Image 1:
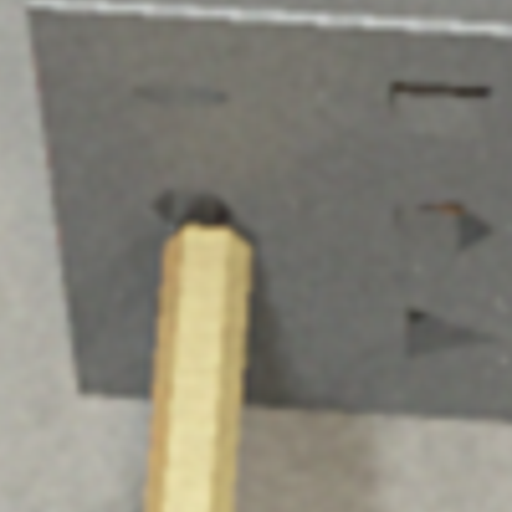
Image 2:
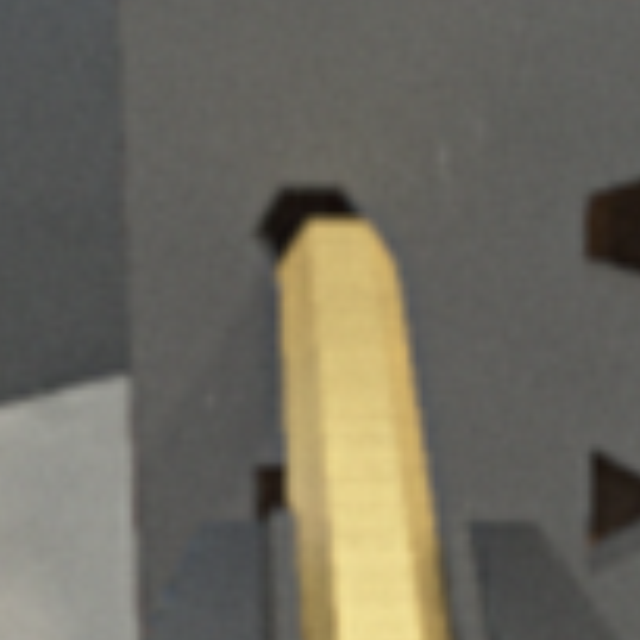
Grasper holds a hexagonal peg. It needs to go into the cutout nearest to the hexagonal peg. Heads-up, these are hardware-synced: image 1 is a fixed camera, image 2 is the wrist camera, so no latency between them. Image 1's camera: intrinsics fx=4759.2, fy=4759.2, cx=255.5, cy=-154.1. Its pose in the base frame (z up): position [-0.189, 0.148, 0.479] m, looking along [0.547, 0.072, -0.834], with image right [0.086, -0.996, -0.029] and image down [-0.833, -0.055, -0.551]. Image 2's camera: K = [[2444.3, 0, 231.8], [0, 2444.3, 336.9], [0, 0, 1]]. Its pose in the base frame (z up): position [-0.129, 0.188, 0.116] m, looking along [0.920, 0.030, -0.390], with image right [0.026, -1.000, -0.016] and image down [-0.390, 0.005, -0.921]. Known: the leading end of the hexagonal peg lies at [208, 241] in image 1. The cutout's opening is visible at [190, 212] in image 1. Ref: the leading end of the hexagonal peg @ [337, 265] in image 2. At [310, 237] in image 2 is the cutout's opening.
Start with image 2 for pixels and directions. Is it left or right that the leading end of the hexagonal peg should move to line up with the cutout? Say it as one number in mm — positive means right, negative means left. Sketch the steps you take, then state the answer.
Tip at [337, 265], cutout at [310, 237]
Gap along the axis ≈ 2.6 mm
Pushed straight in, it lands at [336, 252]
Its miss has a component of 25.4 px right
Scale that way ≈ 13.01 px/mm
Offset = 25.4 / 13.01 = 2.0 mm
Answer: -2.0

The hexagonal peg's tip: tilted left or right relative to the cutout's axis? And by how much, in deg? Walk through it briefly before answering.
Tip at [337, 265]
50 mm back along its center line: [370, 614]
If it were straight, that would be at [349, 582]
The difference has a component of 20.5 px right
At about 17.45 px/mm, that's 20.5 / 17.45 = 1.2 mm
Its back end leans asin(1.2 / 50) = 1° that way, so its tip points left
Answer: Left, 1°

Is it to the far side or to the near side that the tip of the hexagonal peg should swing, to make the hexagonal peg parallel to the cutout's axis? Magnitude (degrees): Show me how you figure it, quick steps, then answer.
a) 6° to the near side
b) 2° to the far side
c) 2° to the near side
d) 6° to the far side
Tip at [337, 265]
50 mm back along its center line: [370, 614]
If it were straight, that would be at [349, 582]
The difference has a component of 32.9 px to the far side
At about 15.32 px/mm, that's 32.9 / 15.32 = 2.1 mm
Its back end leans asin(2.1 / 50) = 2° that way, so its tip points to the near side
Answer: b

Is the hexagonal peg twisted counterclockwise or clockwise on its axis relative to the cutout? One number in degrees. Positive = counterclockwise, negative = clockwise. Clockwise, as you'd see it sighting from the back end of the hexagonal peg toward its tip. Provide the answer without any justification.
-1

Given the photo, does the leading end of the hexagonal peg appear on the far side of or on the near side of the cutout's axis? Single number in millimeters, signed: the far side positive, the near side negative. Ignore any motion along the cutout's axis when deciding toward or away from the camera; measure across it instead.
1.3

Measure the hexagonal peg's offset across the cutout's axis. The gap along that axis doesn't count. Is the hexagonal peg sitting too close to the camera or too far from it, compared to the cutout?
Too far
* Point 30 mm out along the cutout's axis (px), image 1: [162, 475]
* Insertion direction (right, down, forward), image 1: [0.09, -0.83, 0.55]
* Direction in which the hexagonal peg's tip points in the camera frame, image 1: [0.06, -0.86, 0.51]
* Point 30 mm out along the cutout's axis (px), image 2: [312, 399]
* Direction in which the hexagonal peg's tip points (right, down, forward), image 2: [0.00, -0.43, 0.90]
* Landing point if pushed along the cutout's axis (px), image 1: [210, 219]
